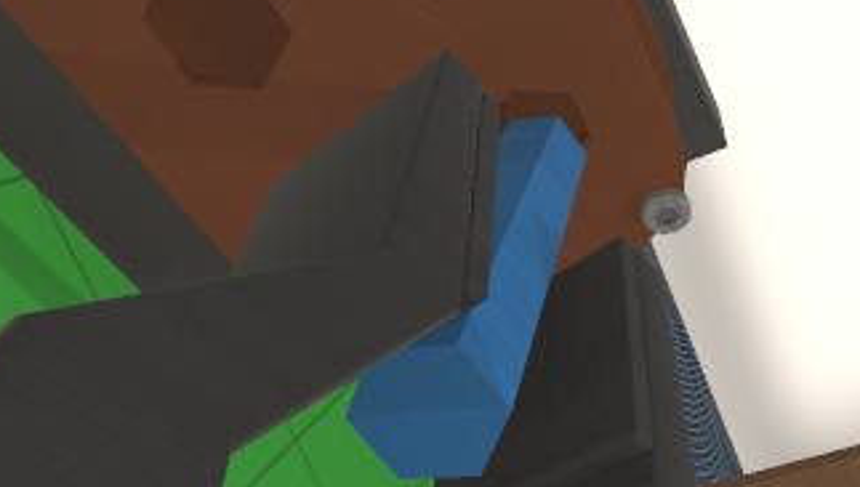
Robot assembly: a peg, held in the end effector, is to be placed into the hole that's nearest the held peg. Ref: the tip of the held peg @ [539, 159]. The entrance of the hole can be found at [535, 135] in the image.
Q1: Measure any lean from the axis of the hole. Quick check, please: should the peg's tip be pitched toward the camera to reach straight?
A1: Yes
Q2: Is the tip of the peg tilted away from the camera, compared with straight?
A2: Yes
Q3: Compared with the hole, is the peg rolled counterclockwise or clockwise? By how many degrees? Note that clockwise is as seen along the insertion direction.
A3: counterclockwise, 13 degrees
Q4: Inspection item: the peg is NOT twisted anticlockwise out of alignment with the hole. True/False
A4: False
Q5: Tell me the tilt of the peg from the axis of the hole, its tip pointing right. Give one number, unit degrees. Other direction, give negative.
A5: 7
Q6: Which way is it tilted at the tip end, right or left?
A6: right
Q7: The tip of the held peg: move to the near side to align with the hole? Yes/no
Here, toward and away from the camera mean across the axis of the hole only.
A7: yes
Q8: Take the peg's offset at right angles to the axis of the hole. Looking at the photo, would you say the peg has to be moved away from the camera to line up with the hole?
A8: No
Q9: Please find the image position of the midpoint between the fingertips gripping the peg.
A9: [472, 233]
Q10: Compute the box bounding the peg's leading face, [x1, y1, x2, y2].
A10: [494, 116, 584, 200]
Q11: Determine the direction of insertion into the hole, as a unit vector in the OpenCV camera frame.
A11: [0.05, -0.69, 0.73]
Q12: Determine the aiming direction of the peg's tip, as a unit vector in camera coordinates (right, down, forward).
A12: [0.17, -0.43, 0.89]
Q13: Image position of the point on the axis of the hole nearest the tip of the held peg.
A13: [535, 153]
